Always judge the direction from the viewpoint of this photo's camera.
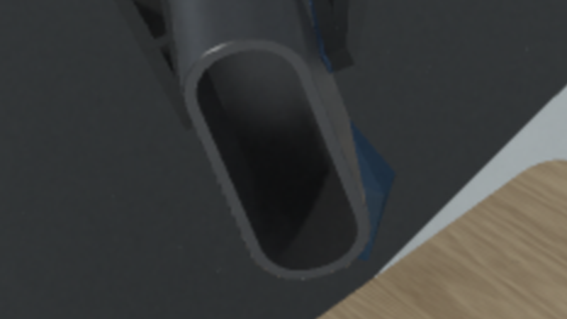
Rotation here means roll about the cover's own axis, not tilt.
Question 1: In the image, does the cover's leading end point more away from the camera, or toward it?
toward
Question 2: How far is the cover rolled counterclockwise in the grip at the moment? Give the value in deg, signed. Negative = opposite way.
-5
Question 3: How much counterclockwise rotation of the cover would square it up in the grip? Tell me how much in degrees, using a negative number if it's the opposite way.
5
